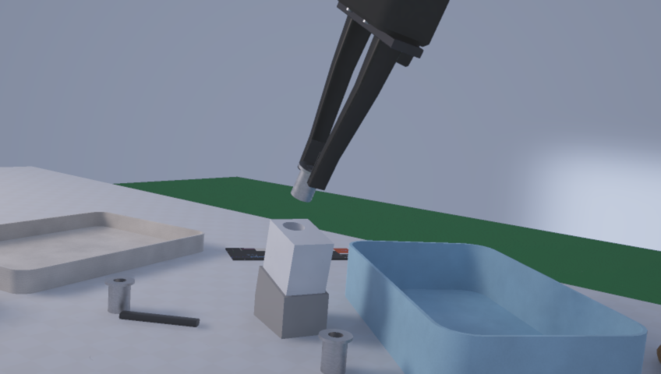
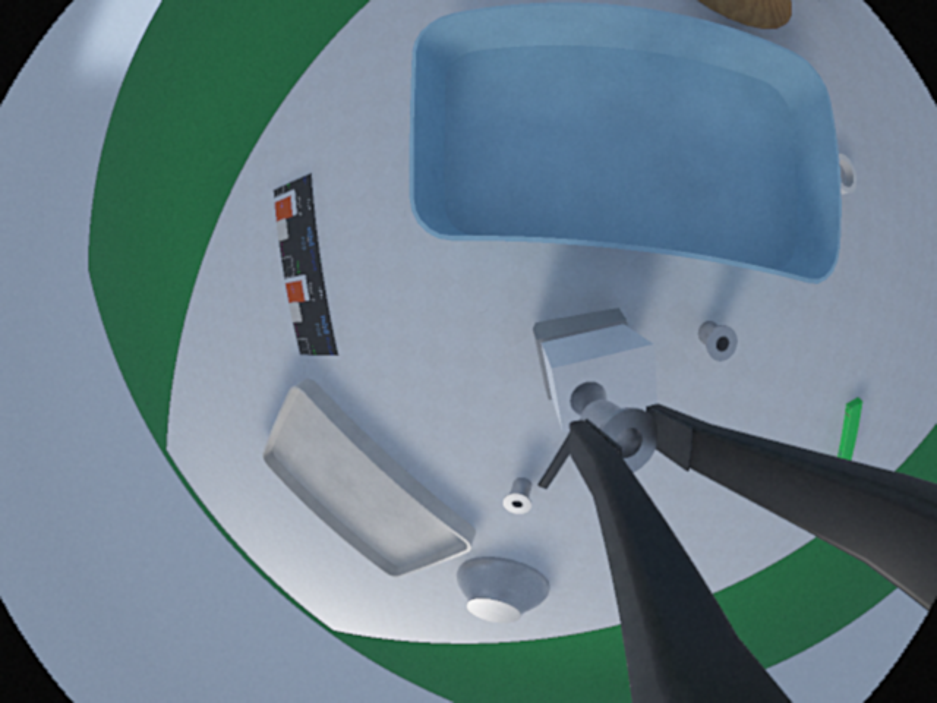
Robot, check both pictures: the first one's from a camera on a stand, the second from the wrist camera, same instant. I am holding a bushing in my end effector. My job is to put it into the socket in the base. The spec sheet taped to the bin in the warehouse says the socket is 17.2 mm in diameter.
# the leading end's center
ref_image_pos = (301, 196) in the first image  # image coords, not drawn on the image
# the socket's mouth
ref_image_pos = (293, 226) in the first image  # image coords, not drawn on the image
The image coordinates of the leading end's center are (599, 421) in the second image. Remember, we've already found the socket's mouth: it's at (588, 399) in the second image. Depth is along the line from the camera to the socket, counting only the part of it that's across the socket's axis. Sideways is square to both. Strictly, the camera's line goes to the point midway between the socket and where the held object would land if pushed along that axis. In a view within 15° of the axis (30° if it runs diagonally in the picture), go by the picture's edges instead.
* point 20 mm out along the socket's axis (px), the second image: (599, 420)
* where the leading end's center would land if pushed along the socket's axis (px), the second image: (585, 394)
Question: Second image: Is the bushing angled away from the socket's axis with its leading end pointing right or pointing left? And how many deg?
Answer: 12° left
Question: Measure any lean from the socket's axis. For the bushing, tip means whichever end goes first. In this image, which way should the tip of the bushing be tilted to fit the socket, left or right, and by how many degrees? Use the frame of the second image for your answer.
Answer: Right, 12 degrees
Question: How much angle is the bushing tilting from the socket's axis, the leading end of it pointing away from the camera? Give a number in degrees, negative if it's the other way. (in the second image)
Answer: 7
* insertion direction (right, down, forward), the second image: [0.10, -0.29, 0.95]
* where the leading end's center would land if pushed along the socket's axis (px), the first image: (296, 225)
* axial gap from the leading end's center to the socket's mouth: 24.0 mm
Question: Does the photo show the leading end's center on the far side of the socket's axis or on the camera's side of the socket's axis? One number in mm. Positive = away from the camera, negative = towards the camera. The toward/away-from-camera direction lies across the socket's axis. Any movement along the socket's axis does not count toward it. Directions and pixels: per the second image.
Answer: -2.6
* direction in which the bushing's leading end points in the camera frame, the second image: [0.00, -0.09, 1.00]
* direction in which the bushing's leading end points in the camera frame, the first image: [-0.38, 0.86, 0.34]
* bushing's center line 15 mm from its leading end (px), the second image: (616, 433)
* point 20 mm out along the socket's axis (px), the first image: (297, 201)
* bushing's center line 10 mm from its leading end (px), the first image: (306, 184)
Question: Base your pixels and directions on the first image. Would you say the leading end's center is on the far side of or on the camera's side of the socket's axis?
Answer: far side
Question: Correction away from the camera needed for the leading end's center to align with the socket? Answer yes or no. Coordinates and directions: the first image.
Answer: no
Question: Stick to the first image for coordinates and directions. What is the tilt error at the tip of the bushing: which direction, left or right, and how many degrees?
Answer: Left, 13°
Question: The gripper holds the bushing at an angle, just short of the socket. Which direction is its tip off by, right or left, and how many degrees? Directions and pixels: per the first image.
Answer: Left, 13 degrees
